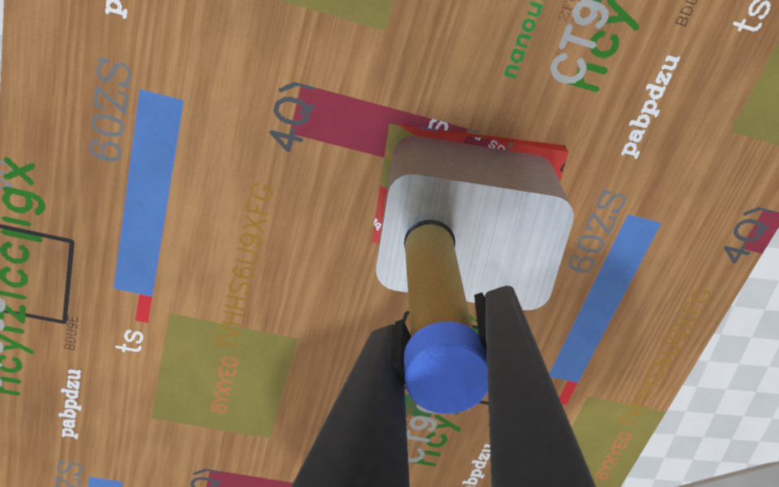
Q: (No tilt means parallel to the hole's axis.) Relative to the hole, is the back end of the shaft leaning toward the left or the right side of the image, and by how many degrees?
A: Toward the right side, 3 degrees
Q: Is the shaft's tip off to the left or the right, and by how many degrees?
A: The left, 3°
